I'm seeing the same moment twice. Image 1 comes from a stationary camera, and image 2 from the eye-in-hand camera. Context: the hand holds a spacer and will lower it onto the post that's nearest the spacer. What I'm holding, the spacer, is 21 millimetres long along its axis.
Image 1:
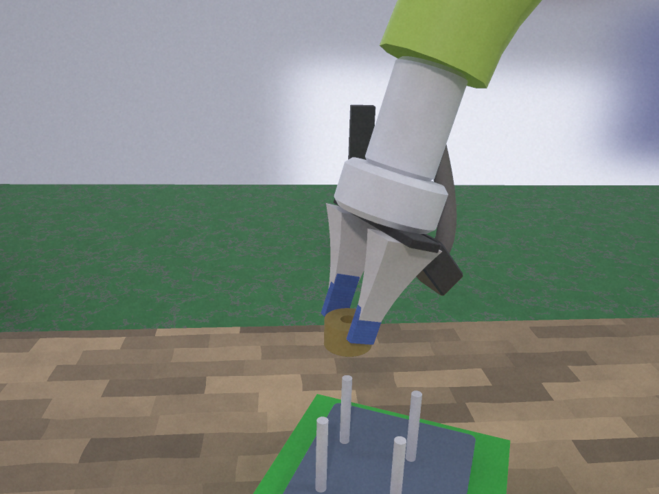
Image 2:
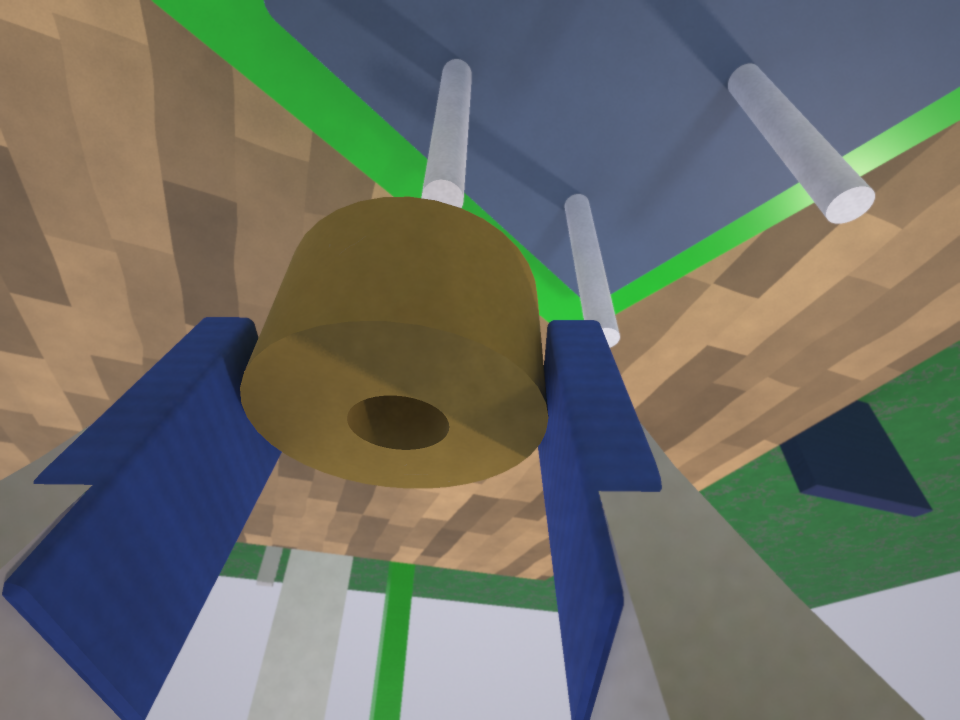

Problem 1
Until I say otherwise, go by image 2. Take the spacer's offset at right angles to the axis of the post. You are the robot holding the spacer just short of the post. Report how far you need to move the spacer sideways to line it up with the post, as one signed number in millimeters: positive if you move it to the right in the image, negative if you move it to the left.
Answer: +2 mm
